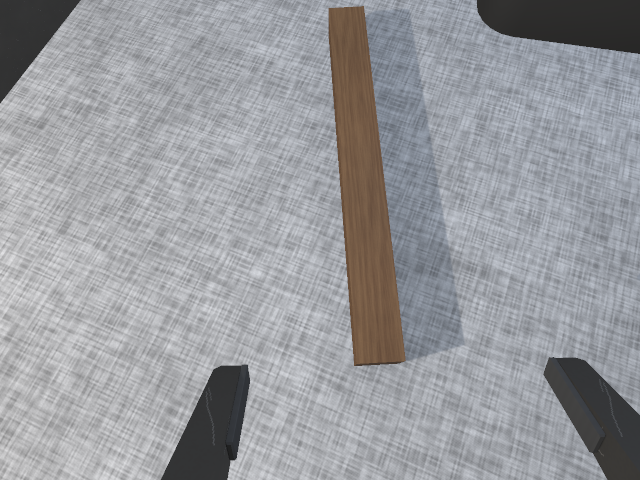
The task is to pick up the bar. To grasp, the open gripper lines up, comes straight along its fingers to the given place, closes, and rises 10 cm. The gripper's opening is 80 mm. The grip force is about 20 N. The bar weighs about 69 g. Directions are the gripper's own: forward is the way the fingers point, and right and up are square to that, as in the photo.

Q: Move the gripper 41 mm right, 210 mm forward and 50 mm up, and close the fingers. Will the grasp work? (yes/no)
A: no
